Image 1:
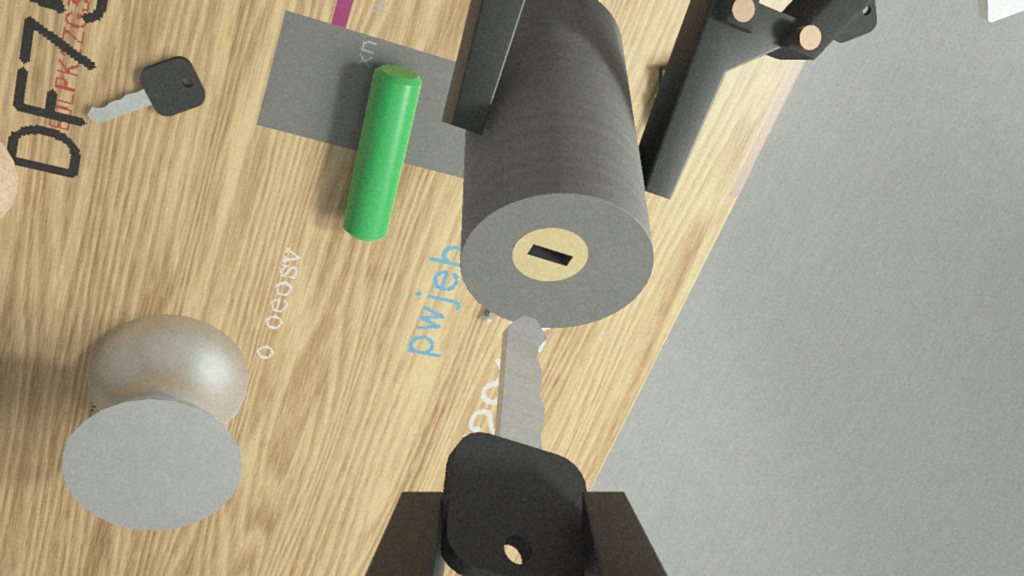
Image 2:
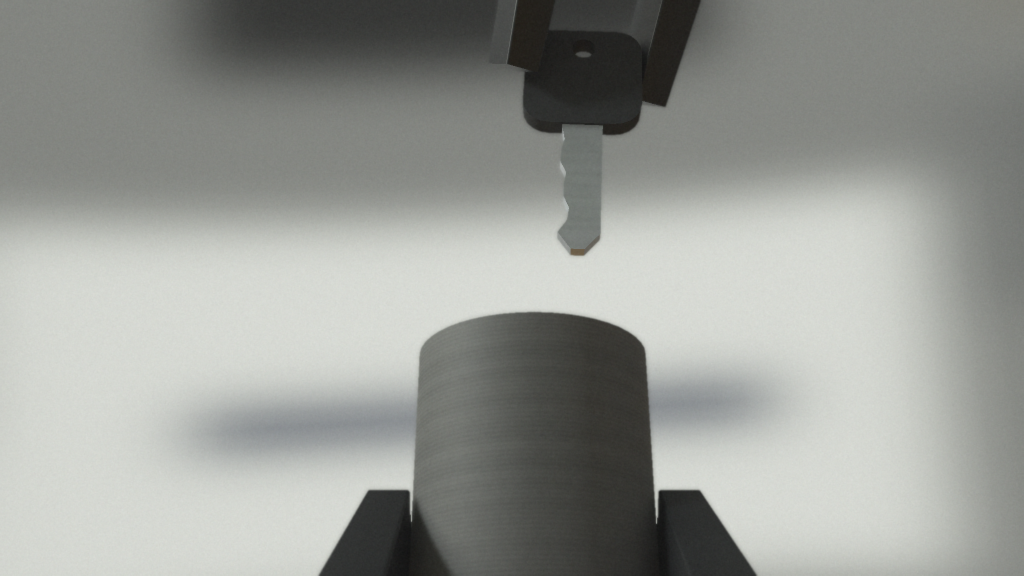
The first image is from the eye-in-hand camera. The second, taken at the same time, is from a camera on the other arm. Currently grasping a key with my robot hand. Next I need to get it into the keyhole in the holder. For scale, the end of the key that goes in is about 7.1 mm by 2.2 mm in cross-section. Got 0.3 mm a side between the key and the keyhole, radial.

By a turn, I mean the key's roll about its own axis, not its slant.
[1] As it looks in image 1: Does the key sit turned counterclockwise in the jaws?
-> no
